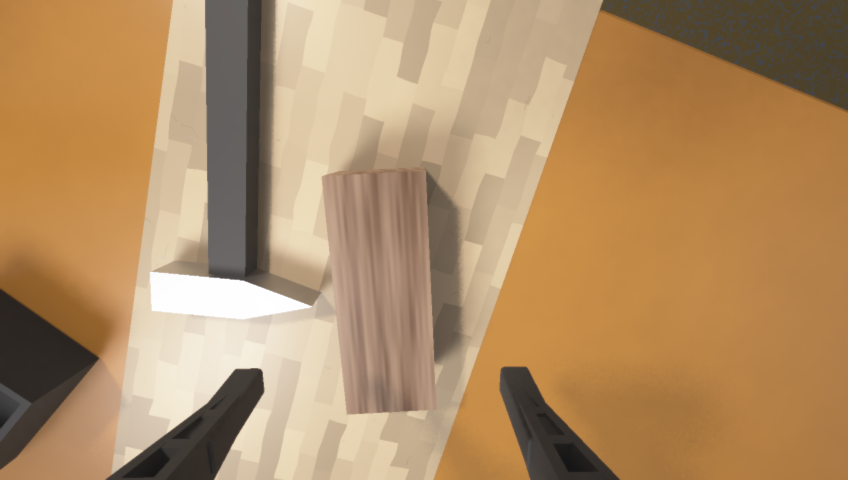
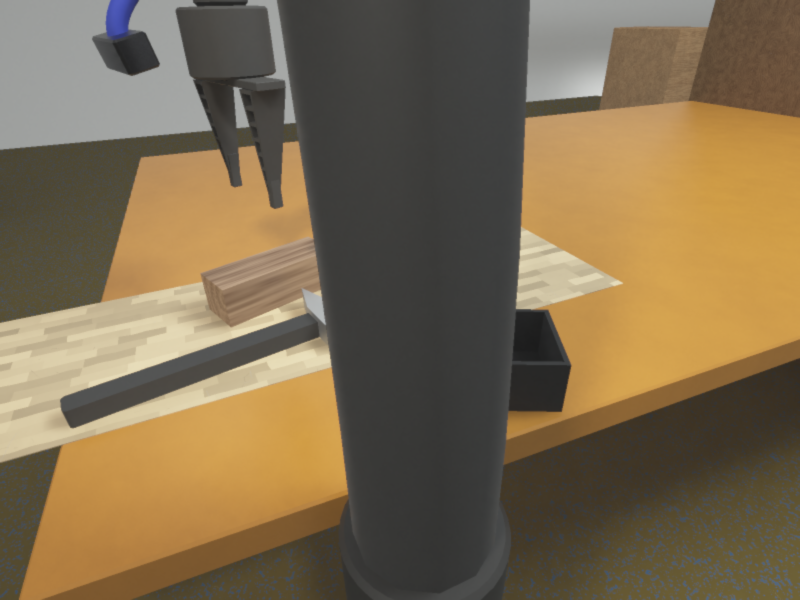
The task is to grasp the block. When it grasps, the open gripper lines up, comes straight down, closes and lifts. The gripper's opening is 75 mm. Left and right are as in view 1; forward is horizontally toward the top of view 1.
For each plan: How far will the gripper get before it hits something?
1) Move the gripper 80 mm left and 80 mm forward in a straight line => All the way
